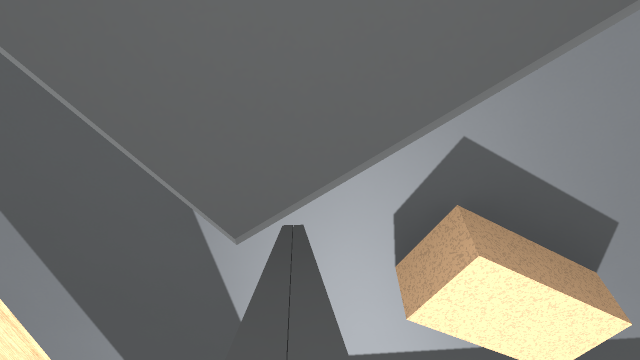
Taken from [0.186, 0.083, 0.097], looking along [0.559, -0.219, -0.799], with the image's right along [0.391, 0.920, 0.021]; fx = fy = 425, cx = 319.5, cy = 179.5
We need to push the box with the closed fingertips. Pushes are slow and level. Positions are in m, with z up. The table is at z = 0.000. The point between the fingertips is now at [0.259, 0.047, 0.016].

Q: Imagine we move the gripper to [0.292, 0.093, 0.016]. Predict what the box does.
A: It slides, and turns clockwise by about 10° (seen from above).

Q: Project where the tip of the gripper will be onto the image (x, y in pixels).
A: [490, 268]

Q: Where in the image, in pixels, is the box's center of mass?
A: [508, 294]

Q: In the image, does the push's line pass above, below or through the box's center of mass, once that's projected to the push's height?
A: Above it

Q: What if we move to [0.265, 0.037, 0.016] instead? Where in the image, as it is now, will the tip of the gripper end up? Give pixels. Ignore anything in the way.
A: [269, 265]

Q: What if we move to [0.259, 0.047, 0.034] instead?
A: [292, 297]

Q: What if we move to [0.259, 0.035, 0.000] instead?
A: [260, 214]
